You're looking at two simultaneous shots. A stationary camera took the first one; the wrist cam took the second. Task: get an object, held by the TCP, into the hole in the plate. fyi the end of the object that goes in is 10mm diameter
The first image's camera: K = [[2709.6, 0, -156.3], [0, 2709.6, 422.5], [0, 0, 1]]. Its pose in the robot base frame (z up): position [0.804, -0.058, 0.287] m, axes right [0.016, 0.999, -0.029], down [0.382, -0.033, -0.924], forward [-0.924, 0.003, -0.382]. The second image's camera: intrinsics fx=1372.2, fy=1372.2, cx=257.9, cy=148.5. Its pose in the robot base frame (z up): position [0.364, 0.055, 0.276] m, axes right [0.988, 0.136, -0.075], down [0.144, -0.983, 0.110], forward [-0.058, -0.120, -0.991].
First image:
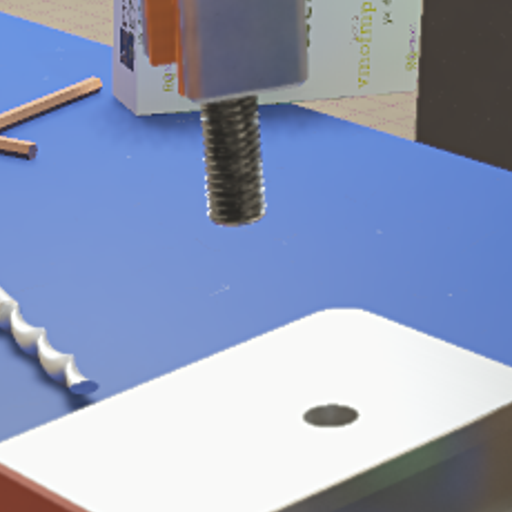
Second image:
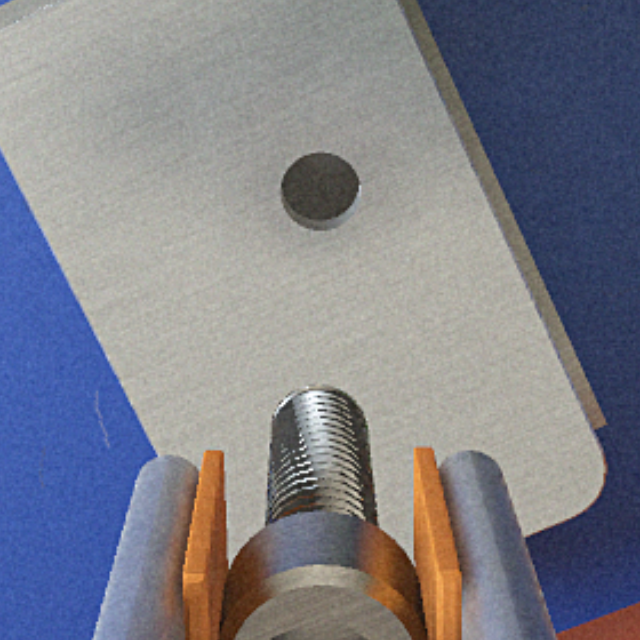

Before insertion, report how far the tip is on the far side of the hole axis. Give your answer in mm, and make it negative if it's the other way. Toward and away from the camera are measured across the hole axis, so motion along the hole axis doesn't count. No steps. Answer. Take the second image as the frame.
15
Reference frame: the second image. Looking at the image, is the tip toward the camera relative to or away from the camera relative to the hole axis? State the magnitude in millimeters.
away, 15 mm
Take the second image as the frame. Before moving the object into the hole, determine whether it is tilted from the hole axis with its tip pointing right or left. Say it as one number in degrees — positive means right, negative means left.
0
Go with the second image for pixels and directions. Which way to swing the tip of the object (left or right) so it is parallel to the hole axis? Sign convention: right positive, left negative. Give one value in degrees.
0
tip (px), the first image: (237, 216)
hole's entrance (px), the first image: (330, 415)
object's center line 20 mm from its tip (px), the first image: (229, 105)
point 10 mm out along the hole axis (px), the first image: (328, 364)
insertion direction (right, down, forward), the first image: [0.11, 0.90, 0.43]
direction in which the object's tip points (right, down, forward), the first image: [0.13, 0.89, 0.43]
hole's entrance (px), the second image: (320, 191)
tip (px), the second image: (319, 428)
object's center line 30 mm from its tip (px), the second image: (321, 586)
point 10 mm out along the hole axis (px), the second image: (321, 211)
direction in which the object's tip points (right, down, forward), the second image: [0.04, -0.22, 0.98]
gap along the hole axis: 40 mm
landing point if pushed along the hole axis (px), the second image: (316, 303)
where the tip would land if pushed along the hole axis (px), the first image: (248, 428)
